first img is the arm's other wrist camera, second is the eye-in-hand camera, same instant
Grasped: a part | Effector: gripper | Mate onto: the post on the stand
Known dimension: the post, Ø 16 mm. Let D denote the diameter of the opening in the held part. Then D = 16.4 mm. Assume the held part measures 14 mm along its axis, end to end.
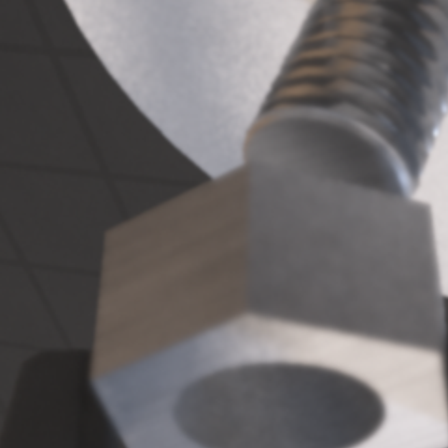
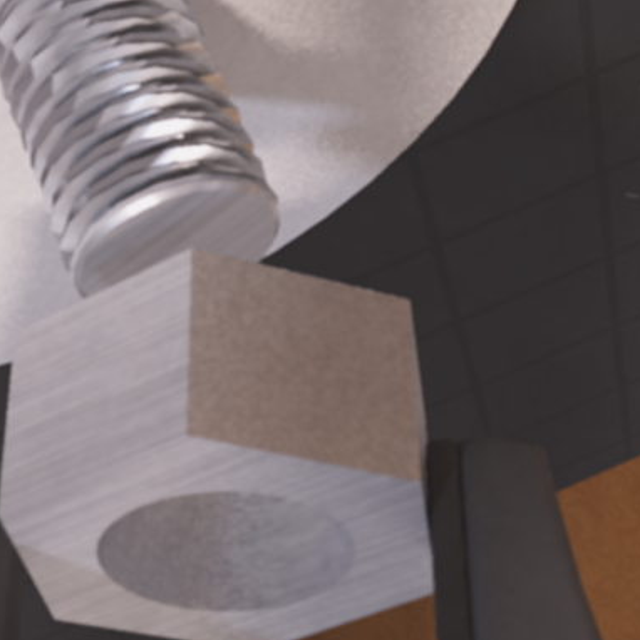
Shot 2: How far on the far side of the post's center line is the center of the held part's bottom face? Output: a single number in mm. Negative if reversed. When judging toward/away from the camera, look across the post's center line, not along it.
0

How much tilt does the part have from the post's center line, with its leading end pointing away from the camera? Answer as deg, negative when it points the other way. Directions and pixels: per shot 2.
8

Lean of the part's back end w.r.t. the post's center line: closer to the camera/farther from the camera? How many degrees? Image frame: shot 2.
closer, 8 degrees
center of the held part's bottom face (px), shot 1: (281, 266)
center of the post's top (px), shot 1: (324, 178)
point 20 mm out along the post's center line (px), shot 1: (239, 360)
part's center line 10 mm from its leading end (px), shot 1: (280, 373)
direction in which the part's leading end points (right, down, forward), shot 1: [-0.03, -0.81, 0.59]
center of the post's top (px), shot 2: (179, 254)
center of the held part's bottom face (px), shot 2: (228, 374)
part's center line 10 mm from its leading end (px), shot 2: (227, 504)
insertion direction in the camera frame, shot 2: [-0.36, -0.80, 0.48]
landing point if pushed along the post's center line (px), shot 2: (181, 254)
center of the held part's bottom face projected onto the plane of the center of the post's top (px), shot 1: (323, 177)
